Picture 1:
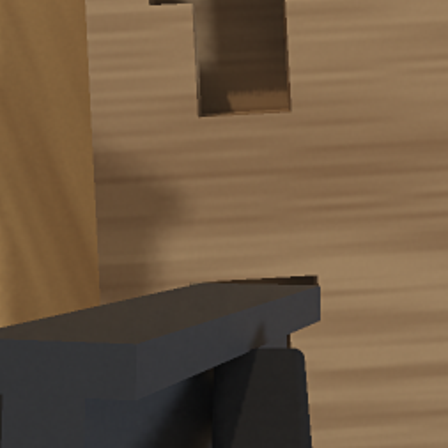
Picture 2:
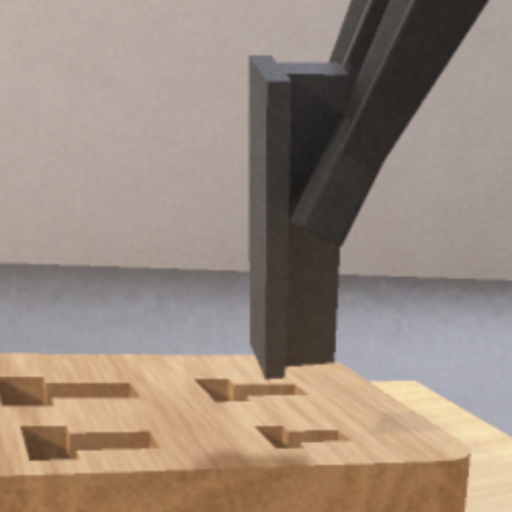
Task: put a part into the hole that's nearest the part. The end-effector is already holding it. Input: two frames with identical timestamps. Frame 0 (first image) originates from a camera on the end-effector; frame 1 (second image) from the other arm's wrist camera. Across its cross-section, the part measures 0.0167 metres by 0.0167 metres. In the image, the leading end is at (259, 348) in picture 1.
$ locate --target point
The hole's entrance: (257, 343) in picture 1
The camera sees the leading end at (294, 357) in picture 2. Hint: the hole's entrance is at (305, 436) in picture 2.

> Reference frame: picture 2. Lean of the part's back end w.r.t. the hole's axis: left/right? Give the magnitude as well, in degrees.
1 deg left
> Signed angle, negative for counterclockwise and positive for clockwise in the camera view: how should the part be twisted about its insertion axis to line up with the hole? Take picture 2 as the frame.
-2°
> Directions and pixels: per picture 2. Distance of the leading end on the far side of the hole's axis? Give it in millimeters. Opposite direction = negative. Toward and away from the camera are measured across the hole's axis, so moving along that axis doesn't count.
-1
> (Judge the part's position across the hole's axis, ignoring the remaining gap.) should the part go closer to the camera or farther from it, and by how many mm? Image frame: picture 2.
farther from the camera, 1 mm
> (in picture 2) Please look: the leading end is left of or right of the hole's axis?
Left
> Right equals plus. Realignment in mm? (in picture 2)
3 mm
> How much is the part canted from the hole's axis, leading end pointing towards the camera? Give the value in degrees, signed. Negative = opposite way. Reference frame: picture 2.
-18
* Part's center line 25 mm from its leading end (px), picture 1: (195, 376)
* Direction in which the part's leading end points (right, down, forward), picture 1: [0.27, 0.13, 0.95]
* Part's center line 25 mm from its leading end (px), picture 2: (296, 253)
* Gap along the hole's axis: 18 mm
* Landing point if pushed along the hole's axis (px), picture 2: (290, 436)
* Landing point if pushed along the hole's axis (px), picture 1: (258, 319)
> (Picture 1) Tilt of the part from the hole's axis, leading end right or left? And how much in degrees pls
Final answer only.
17 deg right
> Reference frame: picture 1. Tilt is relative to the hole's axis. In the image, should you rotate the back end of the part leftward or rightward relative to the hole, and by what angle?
Rightward, 17°
